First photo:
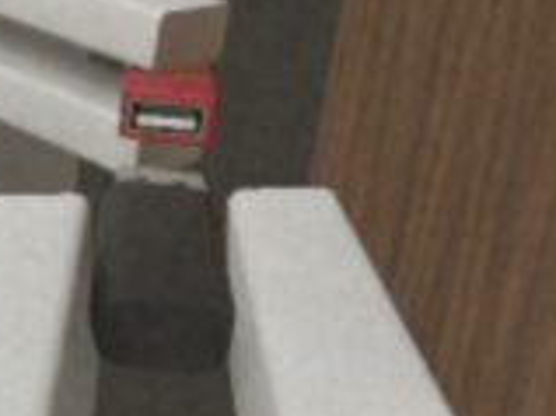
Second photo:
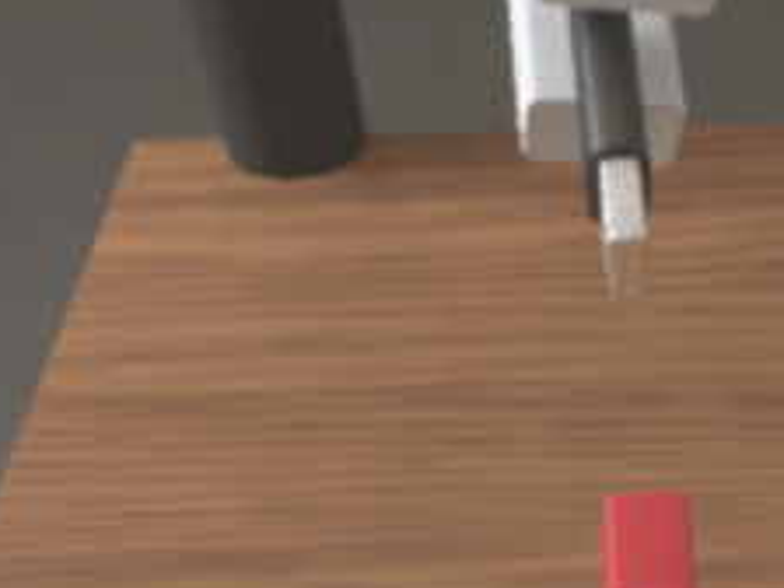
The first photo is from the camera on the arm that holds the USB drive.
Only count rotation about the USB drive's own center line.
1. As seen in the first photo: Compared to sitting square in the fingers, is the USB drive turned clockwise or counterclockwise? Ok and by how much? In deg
9° clockwise
